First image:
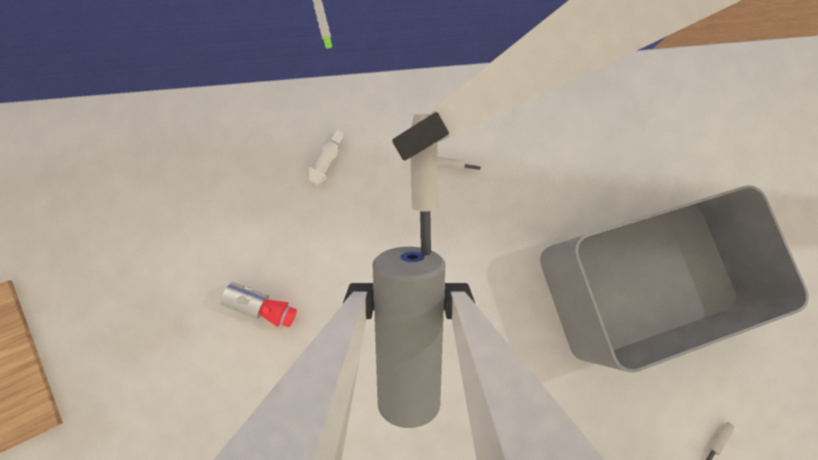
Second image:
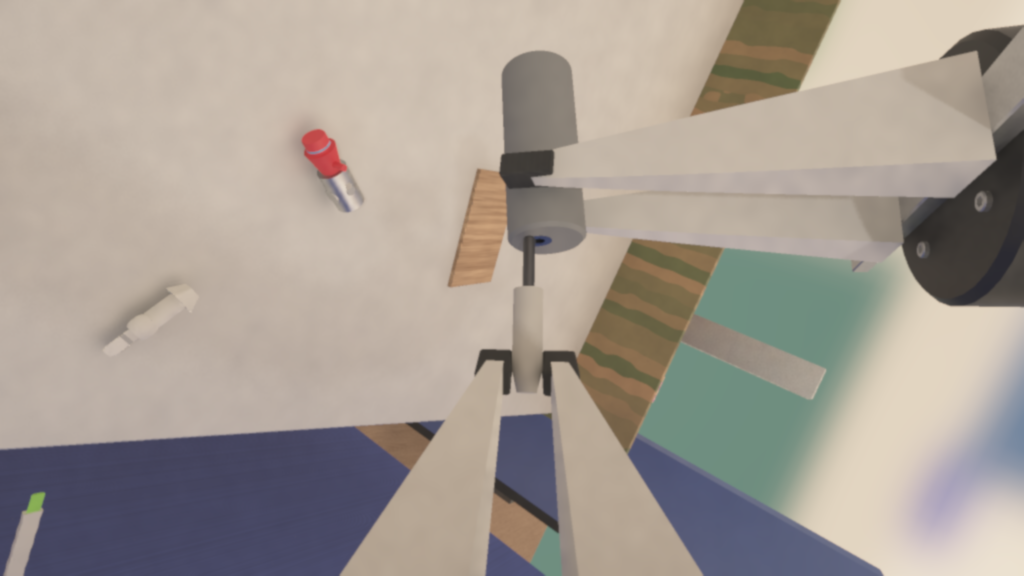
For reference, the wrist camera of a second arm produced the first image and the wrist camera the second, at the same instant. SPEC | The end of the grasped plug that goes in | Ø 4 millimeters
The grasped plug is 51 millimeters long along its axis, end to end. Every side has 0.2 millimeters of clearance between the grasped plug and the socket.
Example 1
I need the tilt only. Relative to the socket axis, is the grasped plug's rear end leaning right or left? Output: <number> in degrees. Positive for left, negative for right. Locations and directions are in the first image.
+2

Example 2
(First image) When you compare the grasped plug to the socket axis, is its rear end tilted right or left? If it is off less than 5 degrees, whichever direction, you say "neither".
neither

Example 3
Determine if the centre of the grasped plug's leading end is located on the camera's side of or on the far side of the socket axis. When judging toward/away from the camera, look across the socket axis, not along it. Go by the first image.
Far side

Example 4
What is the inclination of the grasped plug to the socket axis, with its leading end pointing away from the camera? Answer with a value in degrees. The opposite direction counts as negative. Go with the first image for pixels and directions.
-4

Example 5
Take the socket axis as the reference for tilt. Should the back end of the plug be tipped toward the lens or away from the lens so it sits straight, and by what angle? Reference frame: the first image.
Toward the lens, 4°
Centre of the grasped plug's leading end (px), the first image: (426, 254)
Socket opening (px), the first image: (412, 256)
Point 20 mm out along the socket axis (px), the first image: (412, 206)
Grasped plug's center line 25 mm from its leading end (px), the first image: (424, 188)
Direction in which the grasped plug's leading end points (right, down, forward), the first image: [0.03, 0.95, 0.31]
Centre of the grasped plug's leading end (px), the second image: (529, 237)
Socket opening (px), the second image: (538, 241)
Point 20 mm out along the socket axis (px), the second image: (542, 297)
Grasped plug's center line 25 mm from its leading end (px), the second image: (528, 310)
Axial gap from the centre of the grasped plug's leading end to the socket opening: 0.3 mm
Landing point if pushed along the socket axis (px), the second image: (529, 236)
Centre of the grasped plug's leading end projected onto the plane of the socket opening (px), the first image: (426, 254)
